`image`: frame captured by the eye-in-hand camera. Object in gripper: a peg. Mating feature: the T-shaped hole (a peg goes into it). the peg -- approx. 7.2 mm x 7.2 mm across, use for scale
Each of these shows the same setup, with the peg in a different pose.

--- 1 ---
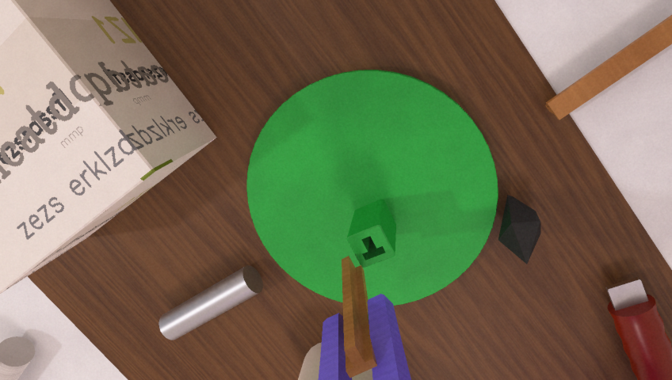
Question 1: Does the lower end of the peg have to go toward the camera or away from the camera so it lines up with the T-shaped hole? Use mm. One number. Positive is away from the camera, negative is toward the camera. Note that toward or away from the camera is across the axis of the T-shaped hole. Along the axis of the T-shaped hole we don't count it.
-8.4
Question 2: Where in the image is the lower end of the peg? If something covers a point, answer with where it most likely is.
[349, 266]
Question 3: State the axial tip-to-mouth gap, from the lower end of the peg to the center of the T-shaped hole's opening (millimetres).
0.7 mm

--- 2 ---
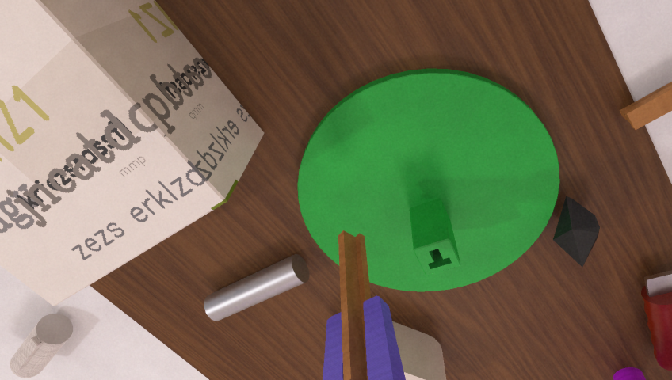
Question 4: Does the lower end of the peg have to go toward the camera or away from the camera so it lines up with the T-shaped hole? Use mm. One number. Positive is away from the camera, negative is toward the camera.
11.1
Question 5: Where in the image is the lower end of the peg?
[349, 237]
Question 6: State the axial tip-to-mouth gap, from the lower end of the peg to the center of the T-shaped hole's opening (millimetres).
1.6 mm

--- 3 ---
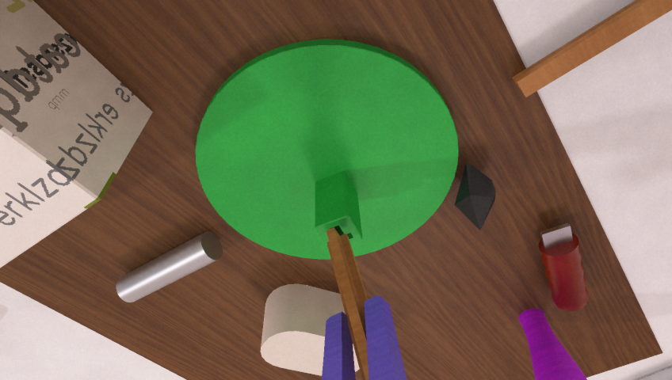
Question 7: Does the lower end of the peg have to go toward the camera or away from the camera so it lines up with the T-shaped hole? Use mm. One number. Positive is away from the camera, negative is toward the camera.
3.1
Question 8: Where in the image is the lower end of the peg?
[334, 235]
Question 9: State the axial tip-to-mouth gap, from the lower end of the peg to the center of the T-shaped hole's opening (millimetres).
3.6 mm

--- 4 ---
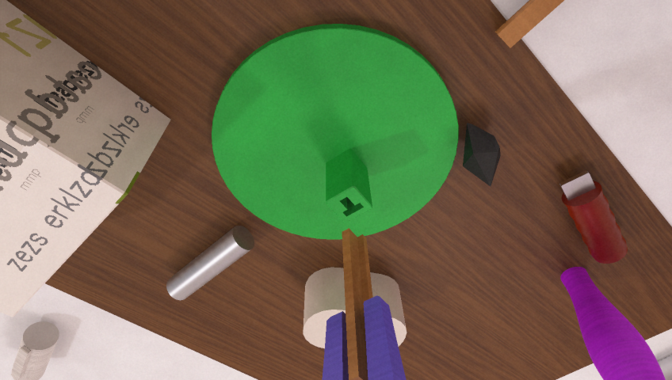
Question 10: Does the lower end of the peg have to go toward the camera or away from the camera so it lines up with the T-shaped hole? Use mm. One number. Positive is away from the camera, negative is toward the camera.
0.0
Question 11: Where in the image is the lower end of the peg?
[351, 236]
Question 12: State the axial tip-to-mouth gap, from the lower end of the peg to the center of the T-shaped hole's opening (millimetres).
16.2 mm

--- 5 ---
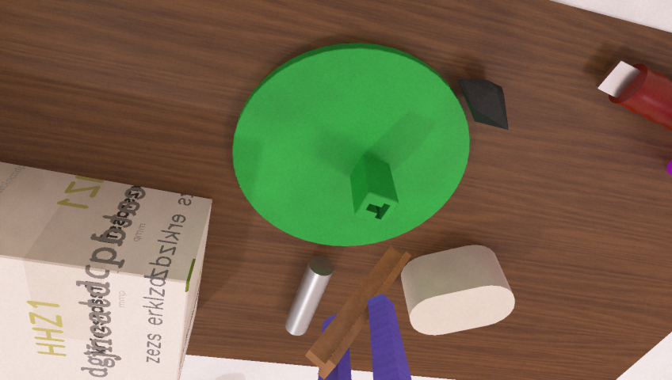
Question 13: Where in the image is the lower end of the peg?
[397, 255]
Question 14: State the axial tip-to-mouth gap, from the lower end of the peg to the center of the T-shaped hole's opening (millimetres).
23.5 mm

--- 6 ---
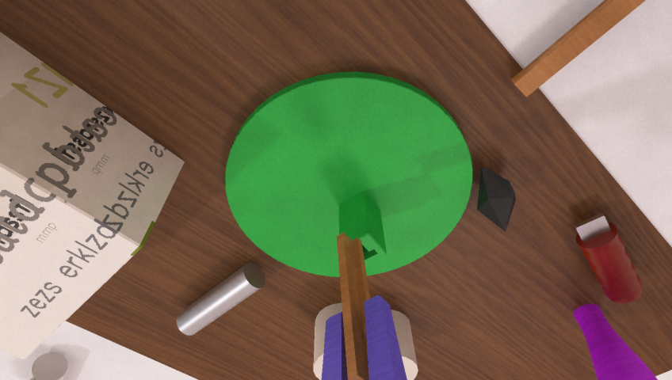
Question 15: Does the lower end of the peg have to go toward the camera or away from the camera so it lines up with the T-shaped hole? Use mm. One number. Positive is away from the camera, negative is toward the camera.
11.4
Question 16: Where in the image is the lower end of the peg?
[346, 240]
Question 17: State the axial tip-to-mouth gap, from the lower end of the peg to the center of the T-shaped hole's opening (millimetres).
5.6 mm

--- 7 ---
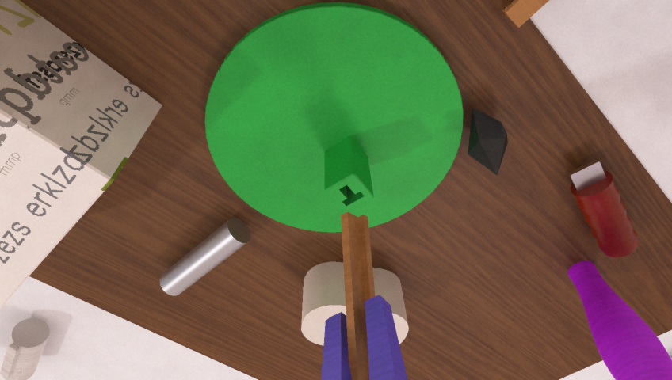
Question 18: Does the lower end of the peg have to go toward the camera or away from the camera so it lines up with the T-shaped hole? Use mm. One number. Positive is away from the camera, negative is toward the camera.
1.9
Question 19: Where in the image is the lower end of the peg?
[351, 217]
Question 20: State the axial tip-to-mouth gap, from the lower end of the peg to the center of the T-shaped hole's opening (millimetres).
14.2 mm

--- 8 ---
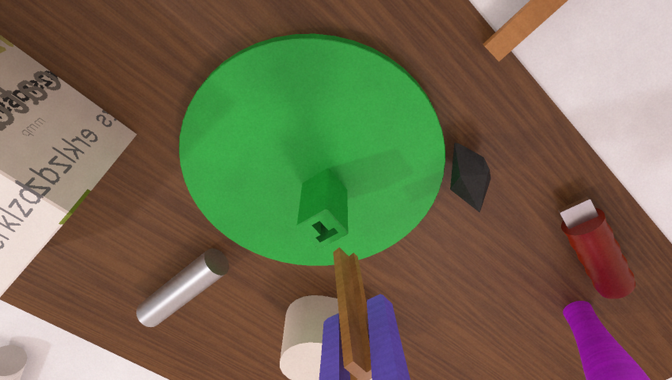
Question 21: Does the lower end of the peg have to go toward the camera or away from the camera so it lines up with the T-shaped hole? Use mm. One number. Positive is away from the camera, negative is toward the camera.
-10.7
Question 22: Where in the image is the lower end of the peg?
[343, 256]
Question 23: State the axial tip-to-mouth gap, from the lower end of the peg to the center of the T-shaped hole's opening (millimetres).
0.8 mm
